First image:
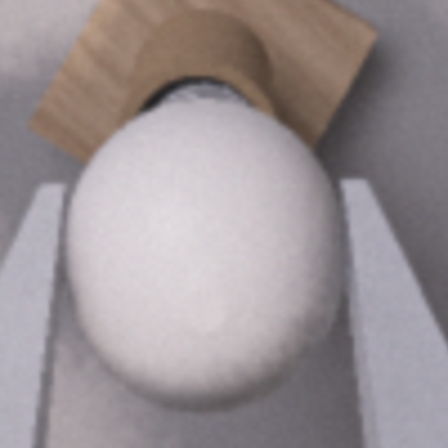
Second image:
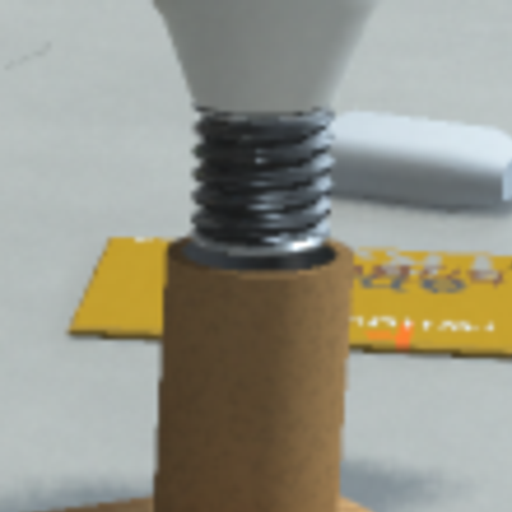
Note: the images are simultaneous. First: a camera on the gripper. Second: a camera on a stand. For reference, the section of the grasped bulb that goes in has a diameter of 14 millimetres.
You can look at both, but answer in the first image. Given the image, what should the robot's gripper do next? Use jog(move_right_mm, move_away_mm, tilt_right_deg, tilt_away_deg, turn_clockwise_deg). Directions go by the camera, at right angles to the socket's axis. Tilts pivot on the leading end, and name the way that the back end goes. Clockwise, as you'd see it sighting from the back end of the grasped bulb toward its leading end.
jog(-0.7, 0.4, -1, -1, 0)
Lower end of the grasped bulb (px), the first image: [203, 146]
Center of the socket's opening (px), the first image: [197, 146]
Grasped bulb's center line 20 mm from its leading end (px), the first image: [204, 211]
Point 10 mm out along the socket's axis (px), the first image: [194, 173]
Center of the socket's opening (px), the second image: [260, 252]
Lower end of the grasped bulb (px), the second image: [260, 239]
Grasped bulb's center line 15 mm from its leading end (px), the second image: [264, 86]
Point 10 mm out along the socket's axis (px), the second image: [266, 150]
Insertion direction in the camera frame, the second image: [0.00, 0.89, 0.45]
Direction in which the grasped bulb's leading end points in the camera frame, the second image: [0.03, 0.89, 0.46]
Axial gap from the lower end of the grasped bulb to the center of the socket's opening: 1.4 mm
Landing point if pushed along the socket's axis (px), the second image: [259, 254]
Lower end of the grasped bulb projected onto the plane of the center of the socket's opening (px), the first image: [203, 143]
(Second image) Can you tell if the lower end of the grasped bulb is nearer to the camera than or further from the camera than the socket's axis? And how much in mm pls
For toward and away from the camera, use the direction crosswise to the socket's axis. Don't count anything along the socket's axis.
0.8 mm nearer
